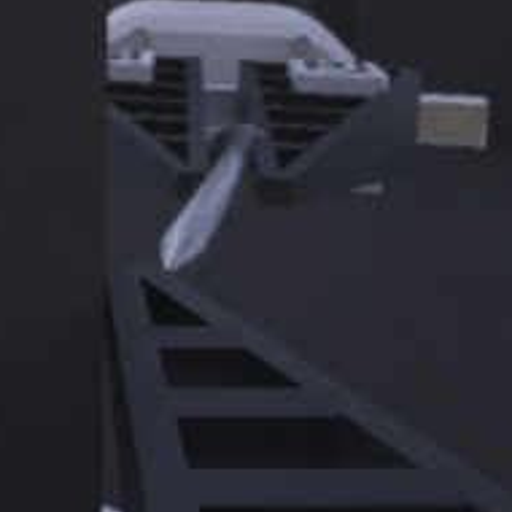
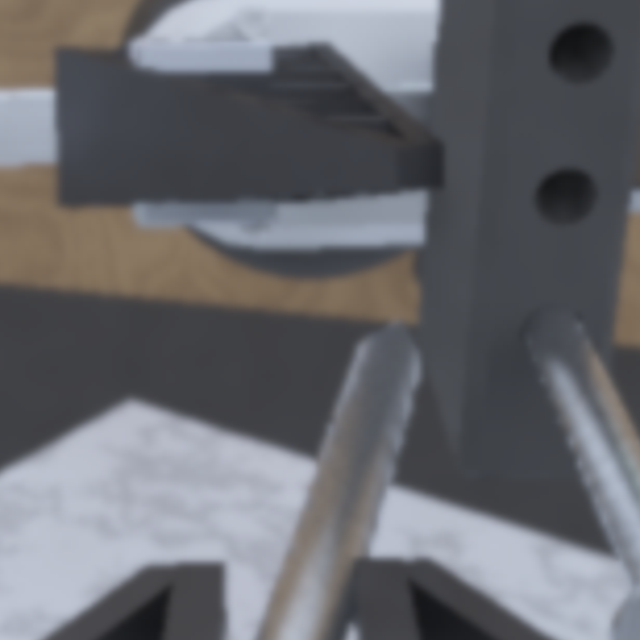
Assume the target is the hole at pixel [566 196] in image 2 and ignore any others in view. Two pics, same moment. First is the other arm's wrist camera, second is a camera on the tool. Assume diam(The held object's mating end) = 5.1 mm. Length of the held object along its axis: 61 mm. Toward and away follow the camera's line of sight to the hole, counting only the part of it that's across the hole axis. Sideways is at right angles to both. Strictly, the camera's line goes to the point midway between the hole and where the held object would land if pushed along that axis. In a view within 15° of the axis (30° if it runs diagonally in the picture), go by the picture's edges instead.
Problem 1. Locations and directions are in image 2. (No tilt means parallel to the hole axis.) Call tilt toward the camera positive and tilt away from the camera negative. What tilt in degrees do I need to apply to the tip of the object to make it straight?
+14°
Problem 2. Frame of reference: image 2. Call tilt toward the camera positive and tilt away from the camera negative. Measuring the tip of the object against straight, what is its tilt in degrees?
-14°
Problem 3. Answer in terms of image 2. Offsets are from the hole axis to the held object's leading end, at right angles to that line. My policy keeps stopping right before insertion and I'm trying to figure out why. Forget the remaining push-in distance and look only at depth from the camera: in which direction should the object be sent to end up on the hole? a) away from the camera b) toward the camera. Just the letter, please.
b
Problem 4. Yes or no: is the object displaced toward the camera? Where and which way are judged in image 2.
No
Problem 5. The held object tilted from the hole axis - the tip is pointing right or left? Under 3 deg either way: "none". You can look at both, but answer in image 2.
Right
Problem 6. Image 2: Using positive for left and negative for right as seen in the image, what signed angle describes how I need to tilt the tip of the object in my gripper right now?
11°
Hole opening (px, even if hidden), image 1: (33,203)
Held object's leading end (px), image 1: (167,271)
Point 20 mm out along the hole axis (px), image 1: (39,183)
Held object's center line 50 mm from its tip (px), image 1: (231,172)
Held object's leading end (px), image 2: (400,324)
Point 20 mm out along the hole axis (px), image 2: (631,314)
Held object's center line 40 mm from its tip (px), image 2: (321,575)
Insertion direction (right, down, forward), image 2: [-0.10, -0.42, 0.90]
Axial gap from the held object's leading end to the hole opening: 6.9 mm
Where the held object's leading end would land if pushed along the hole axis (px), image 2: (387,283)
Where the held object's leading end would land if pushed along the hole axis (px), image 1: (173,283)
